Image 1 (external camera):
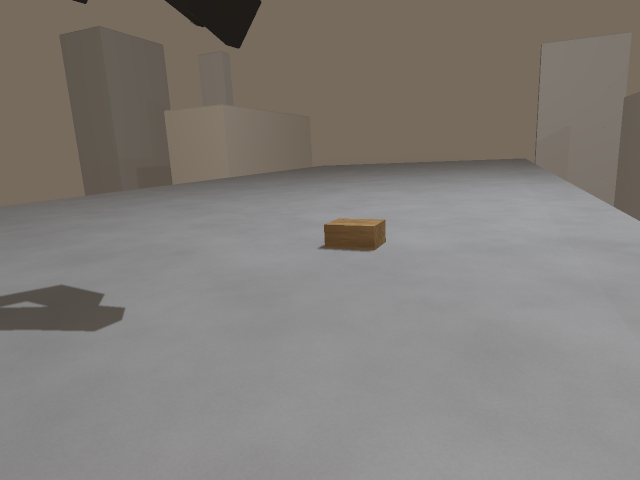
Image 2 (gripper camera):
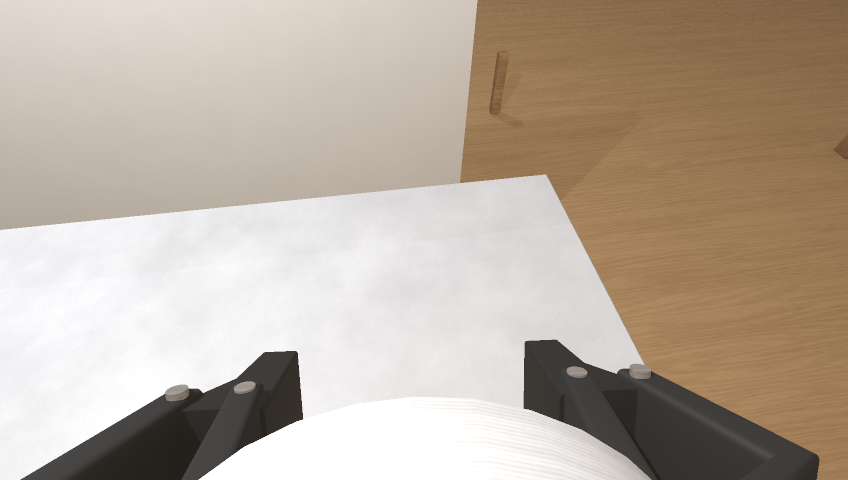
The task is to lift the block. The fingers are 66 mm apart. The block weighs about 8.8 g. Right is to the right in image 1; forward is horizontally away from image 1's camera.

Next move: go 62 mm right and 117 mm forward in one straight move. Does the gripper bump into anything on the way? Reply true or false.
false
